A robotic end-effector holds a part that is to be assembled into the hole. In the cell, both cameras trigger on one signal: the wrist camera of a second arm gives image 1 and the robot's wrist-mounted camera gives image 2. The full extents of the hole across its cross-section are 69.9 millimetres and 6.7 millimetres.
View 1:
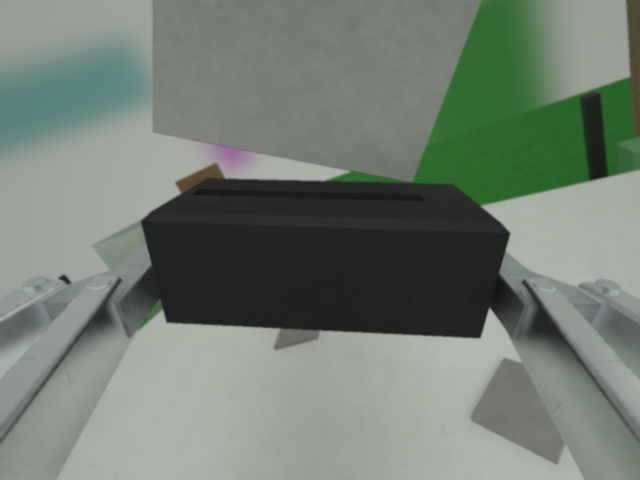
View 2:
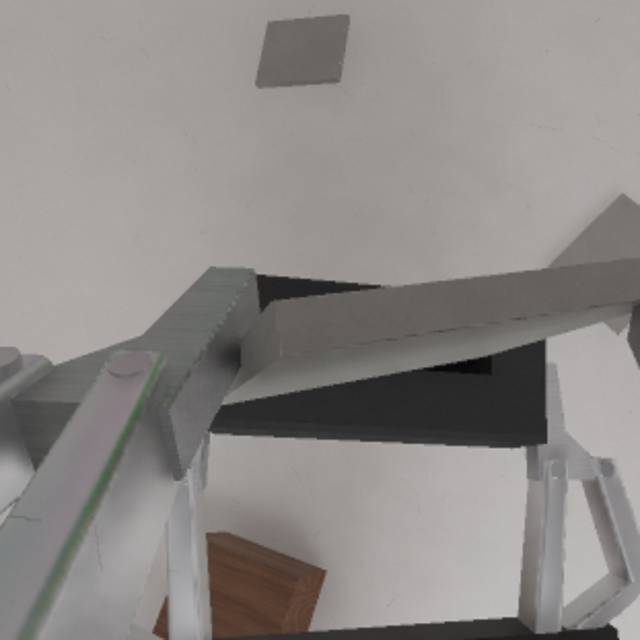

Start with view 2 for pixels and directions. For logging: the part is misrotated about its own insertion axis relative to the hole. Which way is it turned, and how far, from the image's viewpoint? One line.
counterclockwise 15 degrees

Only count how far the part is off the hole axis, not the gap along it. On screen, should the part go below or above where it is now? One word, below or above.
above

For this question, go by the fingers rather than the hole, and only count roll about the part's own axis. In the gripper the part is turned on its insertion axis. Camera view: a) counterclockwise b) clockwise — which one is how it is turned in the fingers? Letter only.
a

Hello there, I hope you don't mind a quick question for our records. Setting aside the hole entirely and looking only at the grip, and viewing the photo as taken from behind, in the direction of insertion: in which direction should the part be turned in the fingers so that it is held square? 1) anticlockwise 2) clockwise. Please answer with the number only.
2

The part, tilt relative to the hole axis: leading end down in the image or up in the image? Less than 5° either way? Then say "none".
none

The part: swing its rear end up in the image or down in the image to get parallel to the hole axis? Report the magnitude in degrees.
up, 1°

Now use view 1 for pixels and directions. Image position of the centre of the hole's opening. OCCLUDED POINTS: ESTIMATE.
(306, 194)

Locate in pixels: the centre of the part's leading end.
(296, 157)

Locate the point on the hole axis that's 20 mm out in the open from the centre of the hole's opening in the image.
(306, 125)

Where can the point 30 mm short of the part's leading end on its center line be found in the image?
(321, 30)

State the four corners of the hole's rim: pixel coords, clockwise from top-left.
(190, 194), (200, 188), (420, 194), (425, 201)

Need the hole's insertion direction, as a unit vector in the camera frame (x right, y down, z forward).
[-0.01, 0.91, 0.42]

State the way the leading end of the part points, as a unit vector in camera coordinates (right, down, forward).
[-0.24, 0.87, 0.44]

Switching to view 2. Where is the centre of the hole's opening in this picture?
(365, 354)

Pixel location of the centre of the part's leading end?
(358, 366)

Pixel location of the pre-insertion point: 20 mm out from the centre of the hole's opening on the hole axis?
(371, 339)

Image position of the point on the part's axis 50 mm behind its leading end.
(441, 332)

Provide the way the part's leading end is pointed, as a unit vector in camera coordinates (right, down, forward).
[-0.41, 0.25, 0.88]

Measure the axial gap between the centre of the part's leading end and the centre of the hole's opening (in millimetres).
12.0 mm

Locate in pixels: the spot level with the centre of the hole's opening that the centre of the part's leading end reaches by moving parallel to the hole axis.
(355, 373)

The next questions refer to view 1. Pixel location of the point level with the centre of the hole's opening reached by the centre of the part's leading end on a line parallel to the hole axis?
(297, 199)
